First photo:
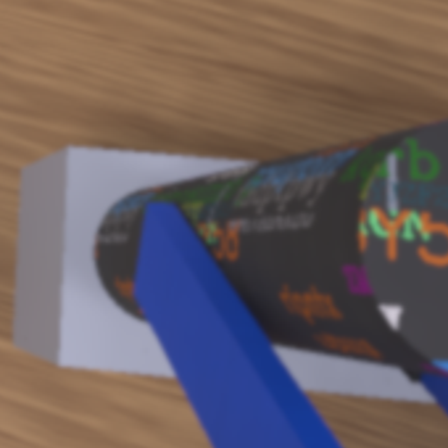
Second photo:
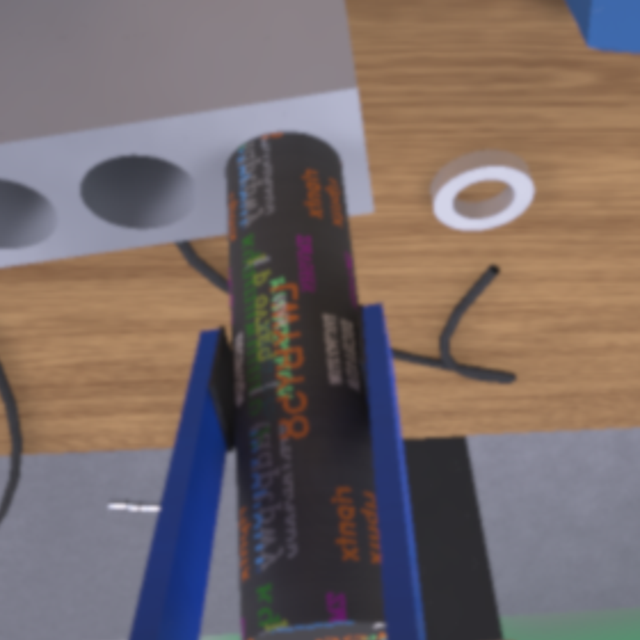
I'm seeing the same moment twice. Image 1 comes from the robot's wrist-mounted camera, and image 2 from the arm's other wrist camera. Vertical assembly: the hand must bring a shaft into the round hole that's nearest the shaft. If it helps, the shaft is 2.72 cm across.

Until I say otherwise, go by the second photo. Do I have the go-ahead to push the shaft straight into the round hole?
Yes. It's lined up and straight, so push it straight in.
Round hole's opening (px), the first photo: [163, 255]
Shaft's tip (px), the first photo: [163, 255]
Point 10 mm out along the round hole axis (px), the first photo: [180, 255]
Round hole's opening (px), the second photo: [284, 172]
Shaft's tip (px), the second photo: [284, 172]
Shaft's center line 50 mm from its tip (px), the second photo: [299, 360]
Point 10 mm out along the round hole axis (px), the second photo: [286, 205]
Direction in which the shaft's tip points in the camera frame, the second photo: [-0.08, -0.83, 0.55]
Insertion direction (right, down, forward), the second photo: [-0.08, -0.83, 0.55]
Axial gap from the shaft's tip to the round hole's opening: 0.2 mm
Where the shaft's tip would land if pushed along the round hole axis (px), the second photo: [284, 172]
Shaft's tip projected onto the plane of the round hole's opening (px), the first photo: [163, 255]
